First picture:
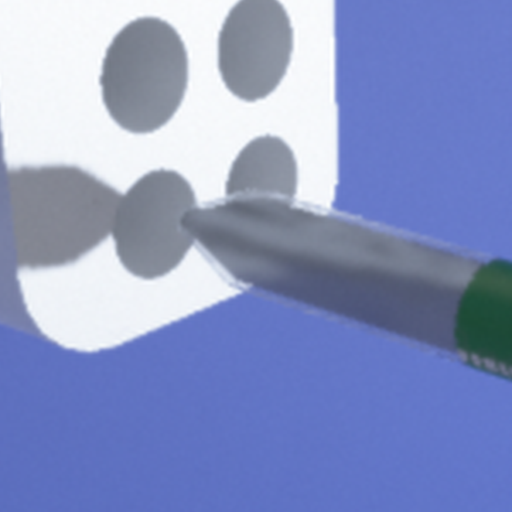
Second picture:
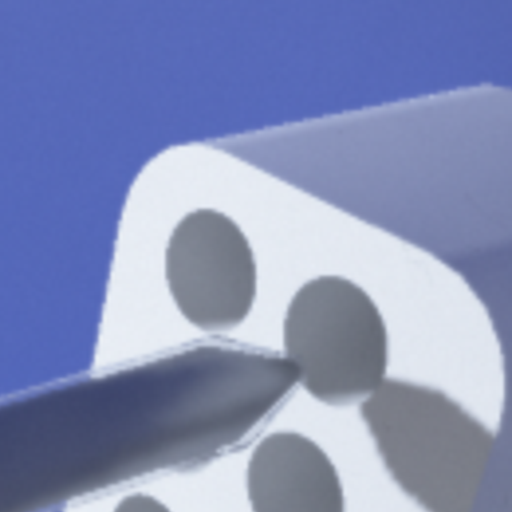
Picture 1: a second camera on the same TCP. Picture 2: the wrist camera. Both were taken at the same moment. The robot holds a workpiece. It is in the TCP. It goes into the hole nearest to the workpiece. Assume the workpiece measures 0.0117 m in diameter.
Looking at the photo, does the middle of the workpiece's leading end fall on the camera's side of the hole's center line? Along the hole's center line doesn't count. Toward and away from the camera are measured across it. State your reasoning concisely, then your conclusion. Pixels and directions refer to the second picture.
The second picture: tip at (296, 370), hole at (334, 342)
The first picture: tip at (184, 218), hole at (157, 224)
Let g be the gap along the axis, d the offset away from the second picture's camera, and s the offset downward in the second picture
s ≈ 1.7 mm
In the second picture it looks 4.1 mm out along the axis: 0.69 g + 0.72 d = 4.1
In the first picture it looks -1.6 mm across the axis (down is positive): -0.91 d - 0.41 s = -1.6
Solving: g = 4.9 mm, d = 1.0 mm
So: No

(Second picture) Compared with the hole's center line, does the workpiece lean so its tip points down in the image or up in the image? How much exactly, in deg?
Up, 1°

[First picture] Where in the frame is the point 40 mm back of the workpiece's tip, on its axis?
(454, 303)

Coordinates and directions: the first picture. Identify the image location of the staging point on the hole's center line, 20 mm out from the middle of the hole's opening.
(284, 263)

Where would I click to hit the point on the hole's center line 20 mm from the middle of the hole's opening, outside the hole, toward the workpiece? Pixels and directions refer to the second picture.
(186, 383)

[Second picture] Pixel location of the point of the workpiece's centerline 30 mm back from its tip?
(71, 441)

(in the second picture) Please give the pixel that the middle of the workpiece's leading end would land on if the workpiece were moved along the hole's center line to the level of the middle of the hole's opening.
(332, 360)

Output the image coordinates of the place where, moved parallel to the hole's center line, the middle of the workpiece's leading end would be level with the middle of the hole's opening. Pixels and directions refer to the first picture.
(154, 209)
